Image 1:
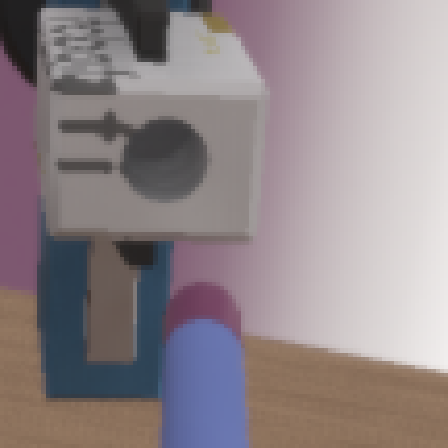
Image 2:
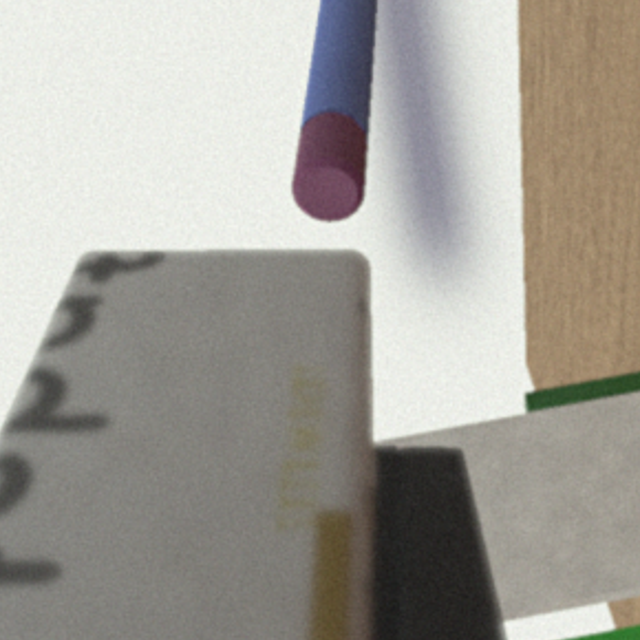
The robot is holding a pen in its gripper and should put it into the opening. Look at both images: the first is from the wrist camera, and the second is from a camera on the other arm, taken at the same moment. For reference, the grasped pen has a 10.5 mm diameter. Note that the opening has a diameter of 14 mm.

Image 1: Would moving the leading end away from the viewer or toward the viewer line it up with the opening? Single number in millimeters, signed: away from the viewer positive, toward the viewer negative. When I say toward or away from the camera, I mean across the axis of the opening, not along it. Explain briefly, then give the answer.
Image 1: leading end at (202, 315), opening at (165, 160)
Image 2: leading end at (327, 194), opening at (236, 404)
Let g be the gap along the axis, d the offset away from image 1's camera, and s the offset to the right in image 1
s ≈ -2.2 mm
In image 1 it looks 21.6 mm out along the axis: 0.29 g + 0.96 d + 0.01 s = 21.6
In image 2 it looks 31.3 mm out along the axis: 0.59 g - 0.11 d - 0.8 s = 31.3
Solving: g = 51.4 mm, d = 7.0 mm
Final answer: -7.0
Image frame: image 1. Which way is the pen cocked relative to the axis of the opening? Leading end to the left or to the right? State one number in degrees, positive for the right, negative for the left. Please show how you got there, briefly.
Leading end at (202, 315)
30 mm back along its center line: (203, 404)
If it were straight, that would be at (230, 399)
The difference has a component of 26.4 px to the left
At about 8.05 px/mm, that's 26.4 / 8.05 = 3.3 mm
Its rear end leans asin(3.3 / 30) = 6° that way, so its leading end points to the right
Final answer: +6
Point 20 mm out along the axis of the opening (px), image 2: (254, 304)
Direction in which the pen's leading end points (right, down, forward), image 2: [-0.01, 0.71, -0.71]
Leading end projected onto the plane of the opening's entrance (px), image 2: (308, 408)
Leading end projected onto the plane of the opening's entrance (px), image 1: (166, 205)
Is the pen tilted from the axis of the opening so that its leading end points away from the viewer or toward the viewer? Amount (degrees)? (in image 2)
6 degrees away
